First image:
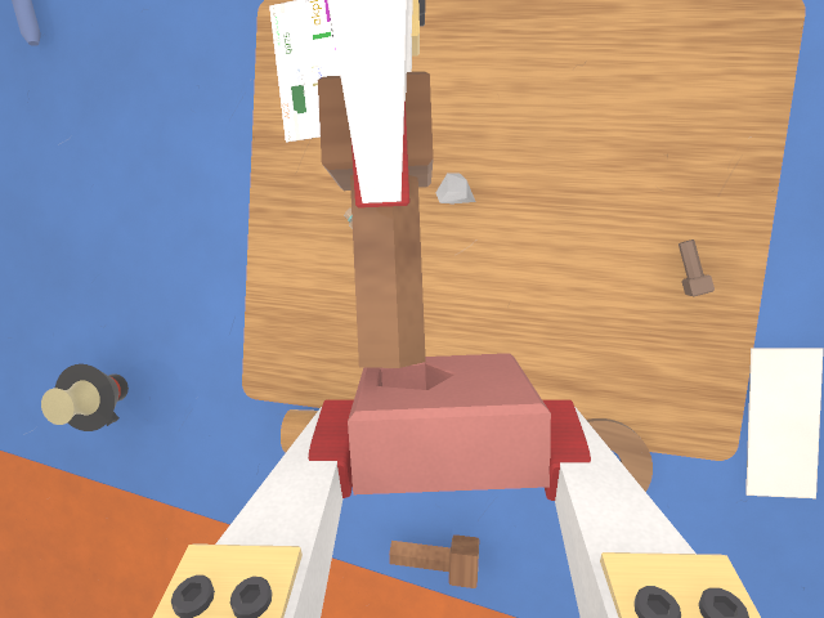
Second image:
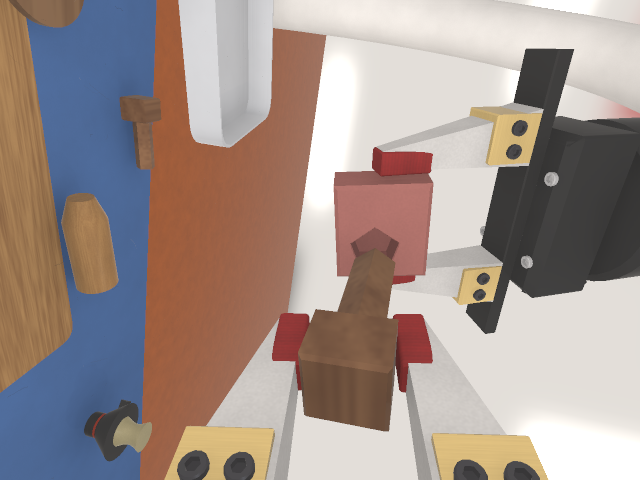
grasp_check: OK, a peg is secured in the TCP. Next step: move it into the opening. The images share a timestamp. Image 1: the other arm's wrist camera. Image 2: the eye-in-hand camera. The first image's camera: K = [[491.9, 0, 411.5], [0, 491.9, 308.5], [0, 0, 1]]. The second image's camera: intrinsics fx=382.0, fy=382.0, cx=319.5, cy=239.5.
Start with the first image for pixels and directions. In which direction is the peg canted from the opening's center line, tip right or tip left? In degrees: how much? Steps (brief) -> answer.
Tip at [390, 363]
30 mm back along its center line: [384, 223]
If it were straight, that would be at [382, 222]
The difference has a component of 1.1 px right
At about 4.81 px/mm, that's 1.1 / 4.81 = 0.2 mm
Its tail end leans asin(0.2 / 30) = 0° that way
Answer: 0 degrees

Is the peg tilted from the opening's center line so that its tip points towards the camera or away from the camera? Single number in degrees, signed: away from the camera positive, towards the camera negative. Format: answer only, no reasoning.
-11

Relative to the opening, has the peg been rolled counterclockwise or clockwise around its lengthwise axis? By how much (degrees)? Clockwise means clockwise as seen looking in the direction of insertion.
clockwise, 1 degree

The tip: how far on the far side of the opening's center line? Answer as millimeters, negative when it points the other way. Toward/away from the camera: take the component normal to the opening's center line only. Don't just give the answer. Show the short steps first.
The first image: tip at [390, 363], opening at [413, 375]
The second image: tip at [374, 266], opening at [374, 250]
Let g be the gap along the axis, d the offset away from the first image's camera, and s the offset to the right in the first image
s ≈ -4.8 mm
In the first image it looks 2.8 mm out along the axis: 0.94 g + 0.34 d + 0.01 s = 2.8
In the second image it looks -0.7 mm across the axis (right is positive): -1.0 d + 0.08 s = -0.7
Solving: g = 2.9 mm, d = 0.3 mm
Answer: 0.3
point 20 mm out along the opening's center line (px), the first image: [408, 283]
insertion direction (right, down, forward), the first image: [0.04, 0.98, 0.21]
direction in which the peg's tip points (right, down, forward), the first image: [0.04, 1.00, 0.03]
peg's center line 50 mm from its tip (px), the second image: [349, 372]
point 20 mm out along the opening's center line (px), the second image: [378, 282]
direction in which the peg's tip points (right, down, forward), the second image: [0.25, -0.47, 0.85]
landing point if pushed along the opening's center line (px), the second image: [374, 262]
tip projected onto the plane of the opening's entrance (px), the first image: [390, 376]
